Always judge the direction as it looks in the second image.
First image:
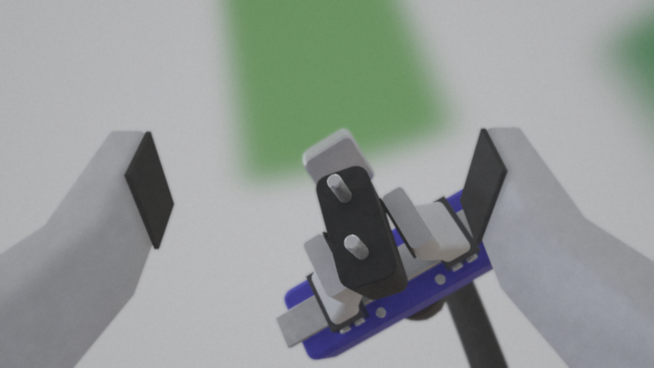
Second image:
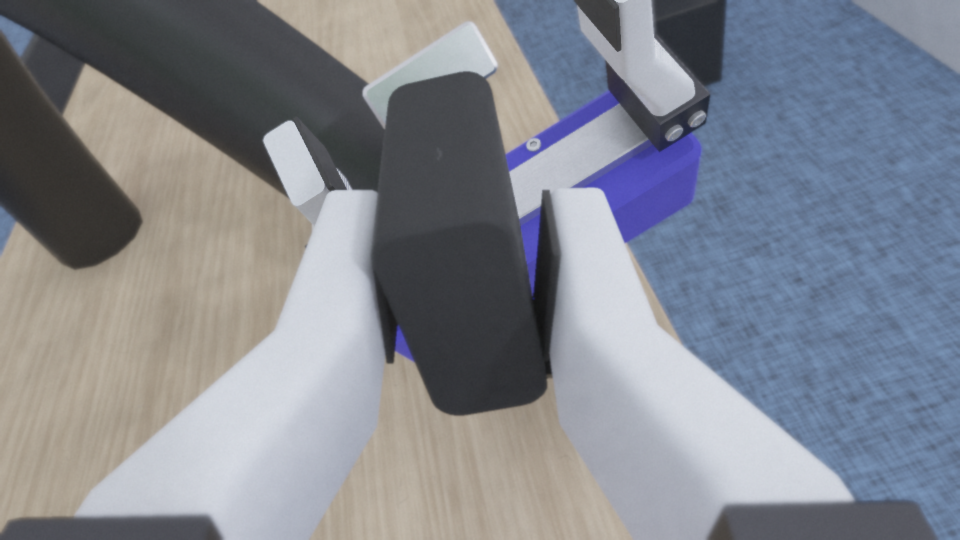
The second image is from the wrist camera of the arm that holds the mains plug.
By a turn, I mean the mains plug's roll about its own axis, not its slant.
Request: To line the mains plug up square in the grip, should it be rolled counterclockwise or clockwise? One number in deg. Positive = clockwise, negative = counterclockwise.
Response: 12.1
